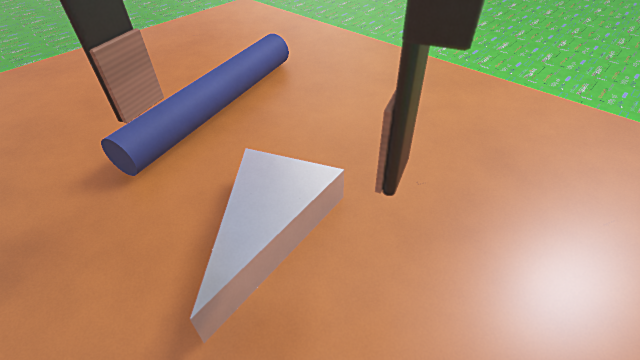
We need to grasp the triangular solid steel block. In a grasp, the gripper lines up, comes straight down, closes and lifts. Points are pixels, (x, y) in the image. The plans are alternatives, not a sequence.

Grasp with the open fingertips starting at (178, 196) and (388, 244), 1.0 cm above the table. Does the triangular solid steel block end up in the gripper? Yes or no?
Yes

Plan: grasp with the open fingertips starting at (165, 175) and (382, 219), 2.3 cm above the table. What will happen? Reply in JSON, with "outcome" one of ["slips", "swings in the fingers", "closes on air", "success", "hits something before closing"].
{"outcome": "closes on air"}

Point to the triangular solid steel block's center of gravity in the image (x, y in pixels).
(269, 213)

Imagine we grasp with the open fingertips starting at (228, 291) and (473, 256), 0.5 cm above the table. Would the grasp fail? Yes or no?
Yes

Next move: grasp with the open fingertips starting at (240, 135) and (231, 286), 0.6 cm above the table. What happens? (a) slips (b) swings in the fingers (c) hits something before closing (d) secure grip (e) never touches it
c

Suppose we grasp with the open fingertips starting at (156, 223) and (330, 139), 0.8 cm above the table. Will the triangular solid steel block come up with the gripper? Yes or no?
No

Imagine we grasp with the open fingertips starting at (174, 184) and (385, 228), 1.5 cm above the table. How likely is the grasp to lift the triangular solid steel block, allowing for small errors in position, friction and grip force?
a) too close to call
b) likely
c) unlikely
b

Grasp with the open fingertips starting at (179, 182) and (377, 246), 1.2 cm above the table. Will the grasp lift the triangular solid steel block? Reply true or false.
true

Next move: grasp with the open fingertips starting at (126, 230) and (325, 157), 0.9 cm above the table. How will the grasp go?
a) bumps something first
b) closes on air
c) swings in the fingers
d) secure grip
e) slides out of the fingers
e

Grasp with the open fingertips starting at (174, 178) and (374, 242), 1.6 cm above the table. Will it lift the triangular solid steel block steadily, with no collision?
Yes.

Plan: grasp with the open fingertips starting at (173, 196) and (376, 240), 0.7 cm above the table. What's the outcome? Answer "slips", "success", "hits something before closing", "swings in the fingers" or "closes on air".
success

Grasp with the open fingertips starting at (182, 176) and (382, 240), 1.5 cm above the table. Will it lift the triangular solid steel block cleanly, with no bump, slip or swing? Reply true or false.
true
